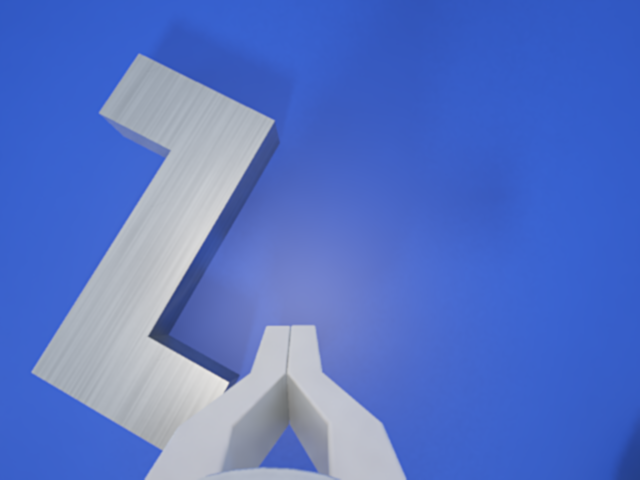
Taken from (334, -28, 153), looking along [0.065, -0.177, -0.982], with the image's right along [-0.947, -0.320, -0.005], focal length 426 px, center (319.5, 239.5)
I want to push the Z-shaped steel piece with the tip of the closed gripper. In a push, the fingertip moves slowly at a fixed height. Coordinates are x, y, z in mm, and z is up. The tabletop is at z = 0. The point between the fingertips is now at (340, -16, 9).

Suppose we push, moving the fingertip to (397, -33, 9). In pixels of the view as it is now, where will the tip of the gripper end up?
(151, 248)

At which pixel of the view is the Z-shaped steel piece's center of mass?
(169, 244)

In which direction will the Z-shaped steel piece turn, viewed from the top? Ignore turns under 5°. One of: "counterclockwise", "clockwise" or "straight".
clockwise
